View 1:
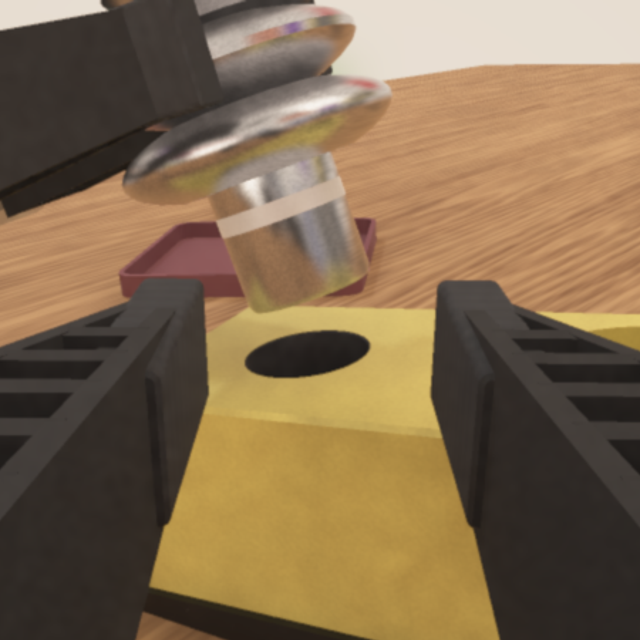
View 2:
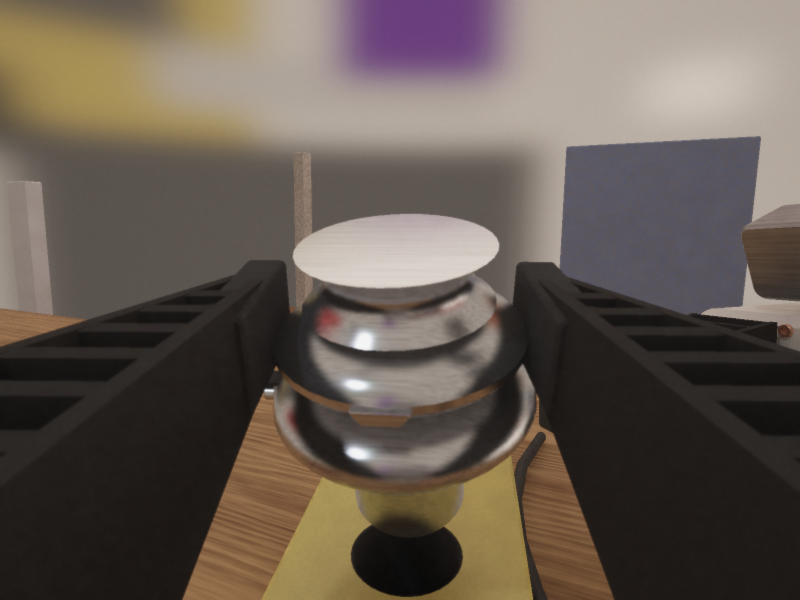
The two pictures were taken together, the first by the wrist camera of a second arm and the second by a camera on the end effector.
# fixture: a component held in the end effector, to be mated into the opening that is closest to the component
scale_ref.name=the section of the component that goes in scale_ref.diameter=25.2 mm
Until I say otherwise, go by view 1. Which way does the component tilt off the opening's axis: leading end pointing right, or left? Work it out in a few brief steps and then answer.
Leading end at (311, 290)
50 mm back along its center line: (220, 38)
If it were straight, that would be at (271, 20)
The difference has a component of 54.3 px left
At about 5.54 px/mm, that's 54.3 / 5.54 = 9.8 mm
Its rear end leans asin(9.8 / 50) = 11° that way, so its leading end points right
Answer: right
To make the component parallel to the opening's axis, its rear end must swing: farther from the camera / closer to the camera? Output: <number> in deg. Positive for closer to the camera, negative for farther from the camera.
8
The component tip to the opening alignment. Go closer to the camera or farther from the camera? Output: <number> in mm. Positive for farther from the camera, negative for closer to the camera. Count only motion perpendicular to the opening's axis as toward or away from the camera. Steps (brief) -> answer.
View 1: leading end at (311, 290), opening at (307, 352)
View 2: leading end at (409, 493), opening at (406, 552)
Let g be the gap along the axis, d the offset away from view 1's camera, and s the offset to the right in view 1
s ≈ 2.6 mm
In view 1 it looks 12.0 mm out along the axis: 0.94 g + 0.35 d = 12.0
In view 2 it looks 0.7 mm across the axis (right is positive): -0.92 d - 0.4 s = 0.7
Solving: g = 13.5 mm, d = -1.9 mm
Answer: 1.9
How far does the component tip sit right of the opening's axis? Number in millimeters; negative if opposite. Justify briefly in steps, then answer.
Leading end at (311, 290), opening at (307, 352)
Gap along the axis ≈ 13.5 mm
Pushed straight in, it lands at (320, 353)
Its miss has a component of 12.6 px right
Scale that way ≈ 4.89 px/mm
Offset = 12.6 / 4.89 = 2.6 mm
Answer: 2.6
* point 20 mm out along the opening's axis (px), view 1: (293, 258)
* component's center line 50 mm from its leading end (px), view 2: (399, 303)
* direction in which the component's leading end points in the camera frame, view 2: [0.05, 0.89, 0.45]
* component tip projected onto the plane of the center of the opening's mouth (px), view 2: (409, 542)
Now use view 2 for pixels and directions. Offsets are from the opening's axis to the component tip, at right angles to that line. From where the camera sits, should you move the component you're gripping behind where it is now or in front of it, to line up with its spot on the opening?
In front
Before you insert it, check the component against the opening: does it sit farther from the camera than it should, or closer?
Farther
